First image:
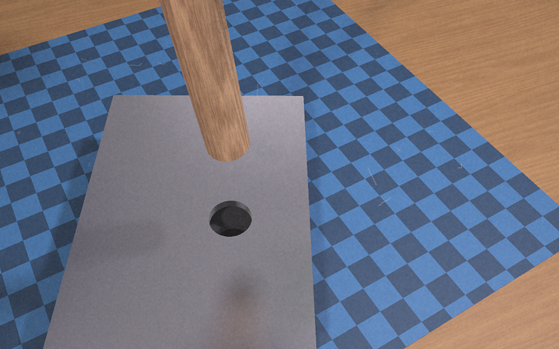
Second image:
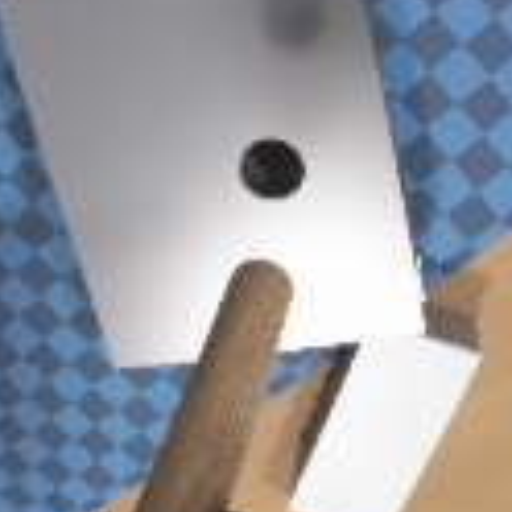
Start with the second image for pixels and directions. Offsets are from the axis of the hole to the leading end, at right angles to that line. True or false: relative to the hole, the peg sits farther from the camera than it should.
True
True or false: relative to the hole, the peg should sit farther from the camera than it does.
False
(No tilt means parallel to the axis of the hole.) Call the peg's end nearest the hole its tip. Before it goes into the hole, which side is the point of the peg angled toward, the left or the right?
It's angled toward the right.
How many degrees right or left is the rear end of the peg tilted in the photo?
2° left.
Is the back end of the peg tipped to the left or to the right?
left
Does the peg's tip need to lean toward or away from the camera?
It needs to lean away from the camera.
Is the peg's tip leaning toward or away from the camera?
It's leaning toward the camera.
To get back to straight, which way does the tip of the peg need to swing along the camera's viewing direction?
Away from the camera
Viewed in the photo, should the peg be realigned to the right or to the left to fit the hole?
Left
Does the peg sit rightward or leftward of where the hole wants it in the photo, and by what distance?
Rightward, 5.3 mm
